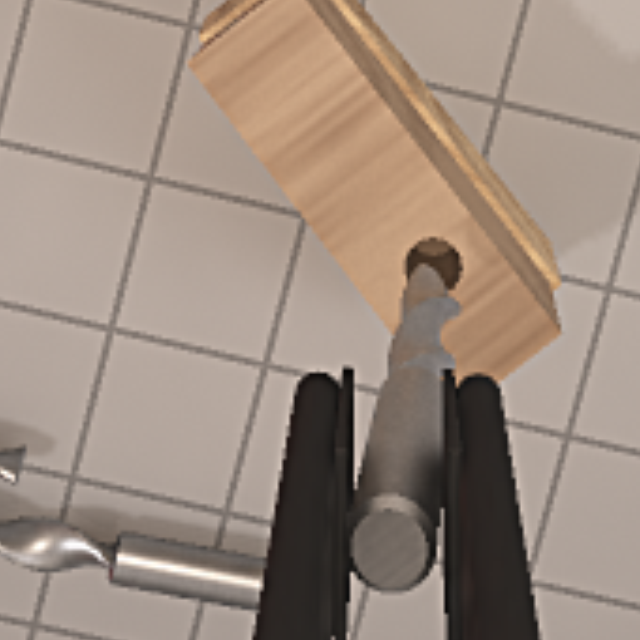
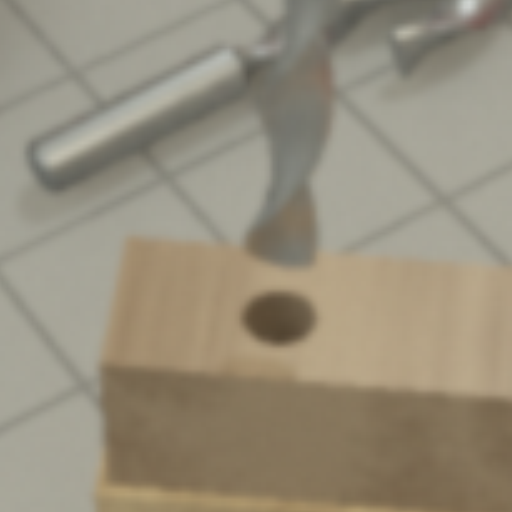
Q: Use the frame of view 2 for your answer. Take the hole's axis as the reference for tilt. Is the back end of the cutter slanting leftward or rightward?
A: It slants rightward.

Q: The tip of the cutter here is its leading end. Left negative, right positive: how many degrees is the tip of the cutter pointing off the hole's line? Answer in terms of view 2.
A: -4°
